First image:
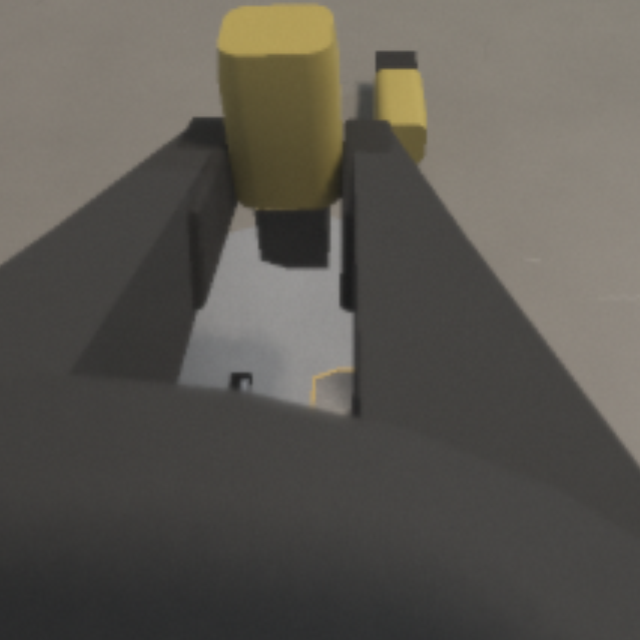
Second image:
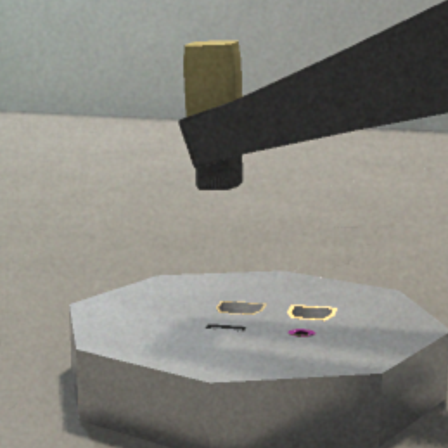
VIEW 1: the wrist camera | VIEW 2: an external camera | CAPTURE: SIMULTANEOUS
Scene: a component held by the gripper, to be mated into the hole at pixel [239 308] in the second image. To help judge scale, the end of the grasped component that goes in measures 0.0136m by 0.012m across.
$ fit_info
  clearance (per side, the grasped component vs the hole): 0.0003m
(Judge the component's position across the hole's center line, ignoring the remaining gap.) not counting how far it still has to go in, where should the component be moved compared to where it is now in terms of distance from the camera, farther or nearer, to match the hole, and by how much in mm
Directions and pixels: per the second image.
farther, 7.9 mm

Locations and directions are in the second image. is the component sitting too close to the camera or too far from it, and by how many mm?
too close to the camera, 7.9 mm

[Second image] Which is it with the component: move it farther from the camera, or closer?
Move it farther from the camera, 7.9 mm.

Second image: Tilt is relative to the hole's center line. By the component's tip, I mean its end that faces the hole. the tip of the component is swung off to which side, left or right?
right

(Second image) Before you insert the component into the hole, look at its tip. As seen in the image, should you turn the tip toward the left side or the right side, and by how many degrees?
The left side, 3 degrees

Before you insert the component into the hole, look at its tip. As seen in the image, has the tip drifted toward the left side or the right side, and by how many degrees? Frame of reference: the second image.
The right side, 3 degrees

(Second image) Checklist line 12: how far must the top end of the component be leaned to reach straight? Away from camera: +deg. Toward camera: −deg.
2°

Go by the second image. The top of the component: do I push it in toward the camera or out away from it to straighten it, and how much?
Out away from the camera, 2 degrees

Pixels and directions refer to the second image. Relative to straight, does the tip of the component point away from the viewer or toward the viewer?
away

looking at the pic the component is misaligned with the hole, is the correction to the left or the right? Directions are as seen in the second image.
to the right
